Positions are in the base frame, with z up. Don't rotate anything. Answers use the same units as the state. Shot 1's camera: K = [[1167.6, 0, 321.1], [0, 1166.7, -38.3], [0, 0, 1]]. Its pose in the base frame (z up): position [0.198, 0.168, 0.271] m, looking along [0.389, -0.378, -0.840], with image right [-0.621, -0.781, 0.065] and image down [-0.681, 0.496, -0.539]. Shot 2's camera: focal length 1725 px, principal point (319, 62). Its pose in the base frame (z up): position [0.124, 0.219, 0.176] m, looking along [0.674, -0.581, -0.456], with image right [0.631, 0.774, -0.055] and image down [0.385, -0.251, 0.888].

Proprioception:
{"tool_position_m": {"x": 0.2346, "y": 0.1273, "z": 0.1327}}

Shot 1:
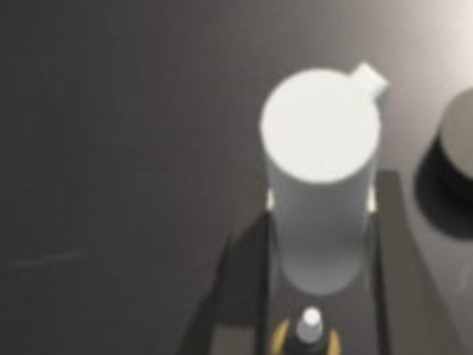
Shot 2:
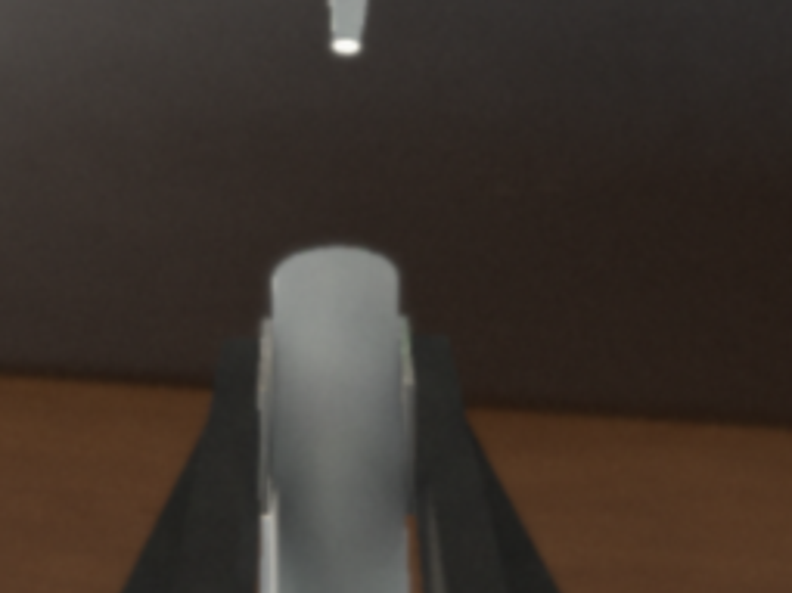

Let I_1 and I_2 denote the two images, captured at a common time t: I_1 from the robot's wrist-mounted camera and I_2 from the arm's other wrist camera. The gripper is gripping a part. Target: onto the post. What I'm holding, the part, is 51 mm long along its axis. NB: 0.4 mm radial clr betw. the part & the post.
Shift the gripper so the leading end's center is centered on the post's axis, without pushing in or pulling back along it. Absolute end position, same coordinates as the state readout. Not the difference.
{"x": 0.2328, "y": 0.1286, "z": 0.1327}

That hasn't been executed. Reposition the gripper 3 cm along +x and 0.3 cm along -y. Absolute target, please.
{"x": 0.2646, "y": 0.1243, "z": 0.1327}
